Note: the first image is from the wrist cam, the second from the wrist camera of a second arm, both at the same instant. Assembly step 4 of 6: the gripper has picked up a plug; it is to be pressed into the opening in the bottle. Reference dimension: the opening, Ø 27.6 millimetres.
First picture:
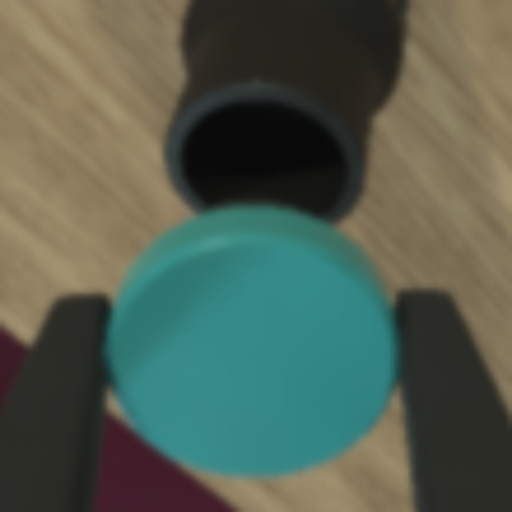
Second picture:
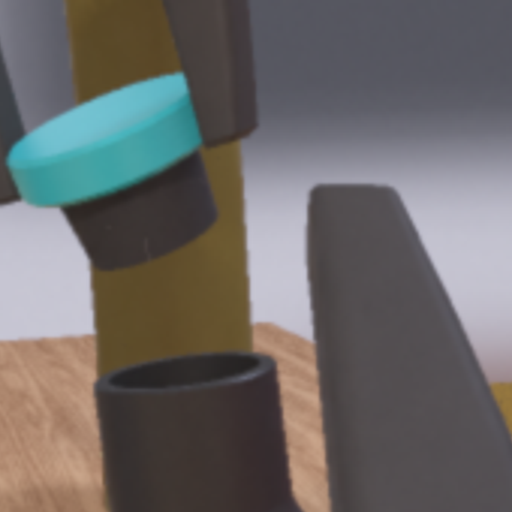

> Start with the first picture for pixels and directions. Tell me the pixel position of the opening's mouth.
(263, 168)

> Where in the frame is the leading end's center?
(254, 274)

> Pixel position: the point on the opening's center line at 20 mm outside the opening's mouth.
(243, 254)

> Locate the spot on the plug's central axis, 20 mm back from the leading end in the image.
(253, 351)

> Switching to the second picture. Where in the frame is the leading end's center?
(155, 238)

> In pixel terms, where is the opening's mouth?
(184, 370)

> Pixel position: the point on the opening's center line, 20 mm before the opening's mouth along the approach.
(169, 261)

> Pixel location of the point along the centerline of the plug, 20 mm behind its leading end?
(112, 137)

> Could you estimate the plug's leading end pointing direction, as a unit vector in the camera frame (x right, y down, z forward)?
[0.37, 0.89, 0.28]

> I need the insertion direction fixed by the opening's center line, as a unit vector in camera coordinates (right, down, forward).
[0.13, 0.99, 0.11]

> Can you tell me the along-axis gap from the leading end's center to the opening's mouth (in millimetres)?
24.3 mm

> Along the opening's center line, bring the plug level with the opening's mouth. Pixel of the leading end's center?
(172, 371)

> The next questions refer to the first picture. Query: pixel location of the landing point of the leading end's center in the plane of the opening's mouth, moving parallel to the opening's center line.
(276, 168)

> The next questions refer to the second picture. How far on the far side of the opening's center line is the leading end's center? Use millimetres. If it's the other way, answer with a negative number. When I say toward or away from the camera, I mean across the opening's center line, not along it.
0.8

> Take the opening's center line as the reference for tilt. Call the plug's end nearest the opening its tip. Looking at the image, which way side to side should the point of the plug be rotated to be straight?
Left

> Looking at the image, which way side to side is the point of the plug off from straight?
Right

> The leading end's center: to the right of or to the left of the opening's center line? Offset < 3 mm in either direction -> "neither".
neither

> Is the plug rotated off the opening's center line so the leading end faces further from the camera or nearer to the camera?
Further

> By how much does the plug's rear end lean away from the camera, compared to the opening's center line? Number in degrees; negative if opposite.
-10

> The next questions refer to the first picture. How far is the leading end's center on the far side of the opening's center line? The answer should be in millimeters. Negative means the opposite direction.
-0.6
